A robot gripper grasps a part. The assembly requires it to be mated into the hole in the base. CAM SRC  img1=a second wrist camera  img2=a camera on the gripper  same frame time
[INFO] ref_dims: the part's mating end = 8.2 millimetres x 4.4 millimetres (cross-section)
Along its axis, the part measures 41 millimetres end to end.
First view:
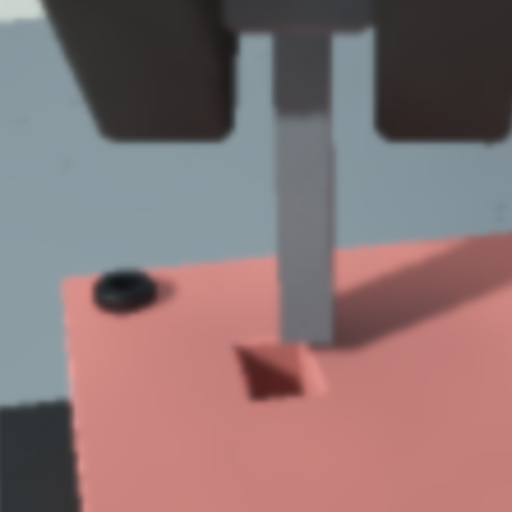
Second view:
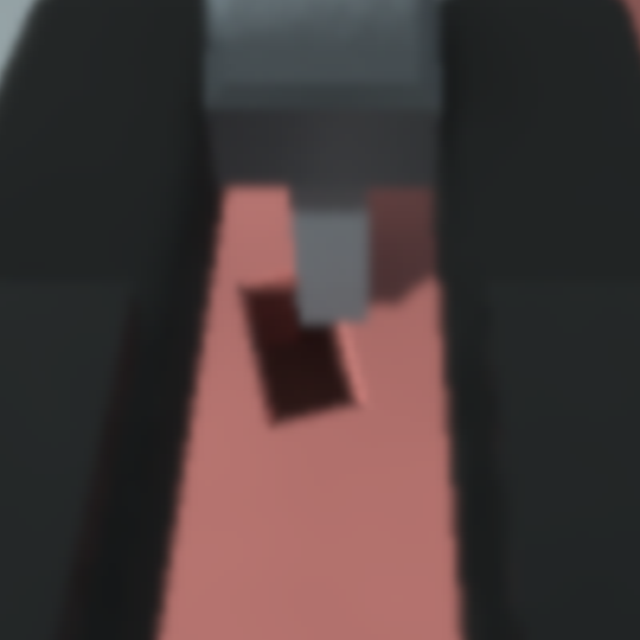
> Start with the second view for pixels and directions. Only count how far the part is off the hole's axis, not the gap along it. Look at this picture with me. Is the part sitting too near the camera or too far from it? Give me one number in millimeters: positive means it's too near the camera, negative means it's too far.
-5 mm

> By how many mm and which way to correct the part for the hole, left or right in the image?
3 mm left

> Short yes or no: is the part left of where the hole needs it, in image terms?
No

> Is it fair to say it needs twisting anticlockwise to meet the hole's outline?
Yes

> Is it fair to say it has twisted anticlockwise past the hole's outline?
No

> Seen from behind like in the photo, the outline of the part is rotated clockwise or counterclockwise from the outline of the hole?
clockwise
